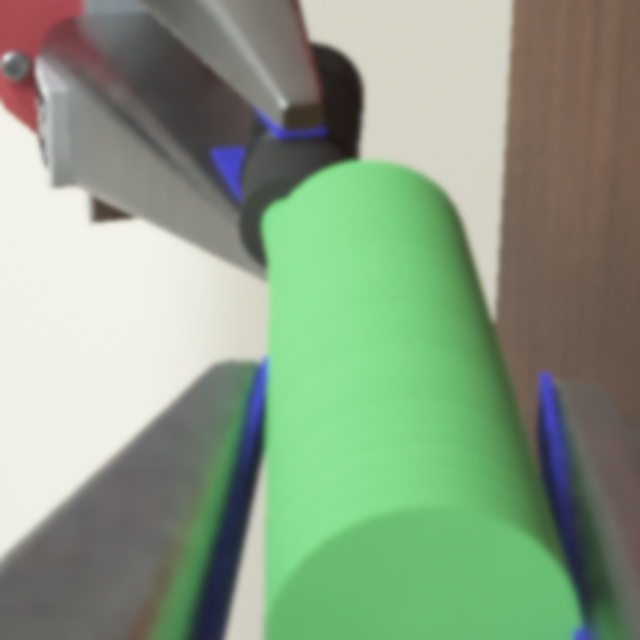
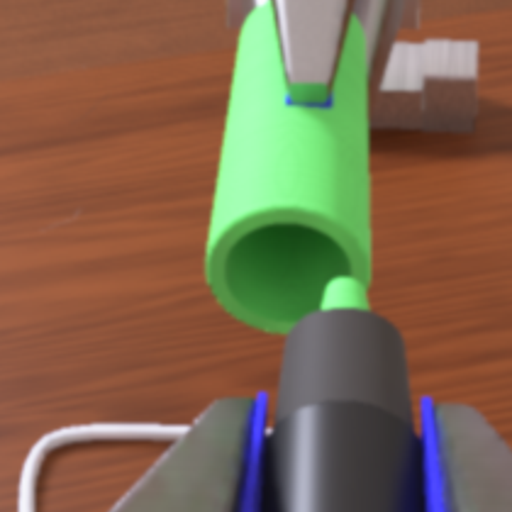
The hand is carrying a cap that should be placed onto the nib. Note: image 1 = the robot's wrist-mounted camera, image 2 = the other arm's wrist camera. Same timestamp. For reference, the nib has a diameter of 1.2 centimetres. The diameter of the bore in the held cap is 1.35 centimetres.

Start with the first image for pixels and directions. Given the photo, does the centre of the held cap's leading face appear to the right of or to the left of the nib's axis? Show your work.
Leading end at [368, 251], nib at [287, 259]
Gap along the axis ≈ 10.2 mm
Pushed straight on, it lands at [369, 203]
Its miss has a component of 77.2 px to the right
Scale that way ≈ 10.52 px/mm
Offset = 77.2 / 10.52 = 7.3 mm
Final answer: right
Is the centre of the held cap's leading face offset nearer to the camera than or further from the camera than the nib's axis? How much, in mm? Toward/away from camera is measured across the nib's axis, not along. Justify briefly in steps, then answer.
The first image: leading end at [368, 251], nib at [287, 259]
The second image: leading end at [287, 273], nib at [345, 291]
Let g be the gap along the axis, d the offset away from the first image's camera, and s the offset to the right in the first image
s ≈ 7.3 mm
In the first image it looks -1.6 mm out along the axis: 0.45 g + 0.89 d - 0.05 s = -1.6
In the second image it looks 1.7 mm out along the axis: 0.7 g + 0.04 d - 0.71 s = 1.7
Solving: g = 10.2 mm, d = -6.5 mm
Final answer: 6.5 mm nearer
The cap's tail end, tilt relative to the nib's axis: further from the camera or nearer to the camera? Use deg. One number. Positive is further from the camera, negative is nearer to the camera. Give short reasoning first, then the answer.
If it were straight, the cap would be seen about 26° from end-on
It's seen about 26° from end-on
Its tail end leans 26 - 26 = 0°
Final answer: 0
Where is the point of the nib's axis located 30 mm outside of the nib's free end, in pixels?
[261, 439]
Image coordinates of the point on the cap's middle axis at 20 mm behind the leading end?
[385, 371]
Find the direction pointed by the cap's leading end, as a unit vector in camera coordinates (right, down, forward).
[-0.05, -0.25, 0.97]
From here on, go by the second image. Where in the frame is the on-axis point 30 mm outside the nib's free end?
[347, 104]
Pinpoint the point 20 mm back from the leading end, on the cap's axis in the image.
[295, 164]
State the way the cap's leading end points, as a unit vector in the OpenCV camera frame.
[-0.06, 0.52, -0.85]
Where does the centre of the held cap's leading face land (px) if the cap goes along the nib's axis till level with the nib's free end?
[283, 346]
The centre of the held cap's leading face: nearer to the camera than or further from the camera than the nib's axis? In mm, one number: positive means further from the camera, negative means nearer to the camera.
7.9
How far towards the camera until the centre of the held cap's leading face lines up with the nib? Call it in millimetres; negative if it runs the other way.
7.9
